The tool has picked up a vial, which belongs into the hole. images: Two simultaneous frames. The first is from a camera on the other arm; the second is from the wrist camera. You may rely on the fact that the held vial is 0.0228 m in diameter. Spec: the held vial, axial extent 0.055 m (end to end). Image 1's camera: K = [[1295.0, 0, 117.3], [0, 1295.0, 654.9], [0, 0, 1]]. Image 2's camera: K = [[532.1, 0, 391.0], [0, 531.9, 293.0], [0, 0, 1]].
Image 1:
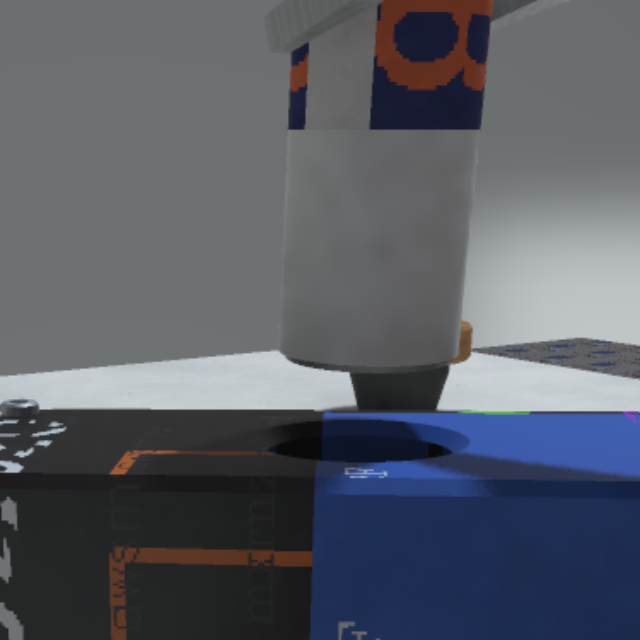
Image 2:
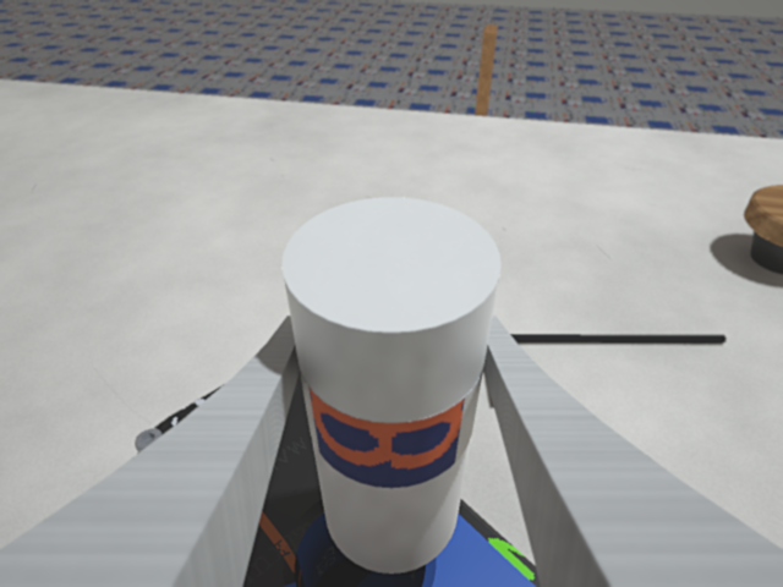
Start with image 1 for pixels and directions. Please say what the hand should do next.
Move the vial 7.1 mm towards the camera. Then guide it straight in.
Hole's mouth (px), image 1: (359, 439)
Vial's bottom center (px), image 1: (366, 359)
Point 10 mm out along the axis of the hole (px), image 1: (362, 359)
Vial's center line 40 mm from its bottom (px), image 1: (391, 14)
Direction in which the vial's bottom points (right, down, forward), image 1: [0.00, 0.92, 0.38]
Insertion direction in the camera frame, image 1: [0.03, 0.94, 0.35]
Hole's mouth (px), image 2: (359, 556)
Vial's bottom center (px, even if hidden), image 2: (391, 506)
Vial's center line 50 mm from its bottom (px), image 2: (391, 290)
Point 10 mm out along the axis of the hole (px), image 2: (357, 528)
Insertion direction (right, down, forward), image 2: [0.00, 0.77, 0.63]
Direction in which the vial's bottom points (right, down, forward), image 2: [0.00, 0.75, 0.66]
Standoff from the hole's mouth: 9.0 mm
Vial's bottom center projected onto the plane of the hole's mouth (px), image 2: (391, 531)
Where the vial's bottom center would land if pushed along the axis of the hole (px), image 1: (363, 428)
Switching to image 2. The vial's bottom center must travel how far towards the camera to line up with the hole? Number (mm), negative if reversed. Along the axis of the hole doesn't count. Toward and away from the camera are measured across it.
4.1
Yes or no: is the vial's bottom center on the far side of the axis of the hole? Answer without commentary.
Yes
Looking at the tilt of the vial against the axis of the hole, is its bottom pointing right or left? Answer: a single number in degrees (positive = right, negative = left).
0
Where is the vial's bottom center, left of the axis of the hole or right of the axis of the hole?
Right
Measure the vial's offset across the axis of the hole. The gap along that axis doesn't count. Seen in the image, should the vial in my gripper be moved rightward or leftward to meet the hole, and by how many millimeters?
Leftward, 5.9 mm
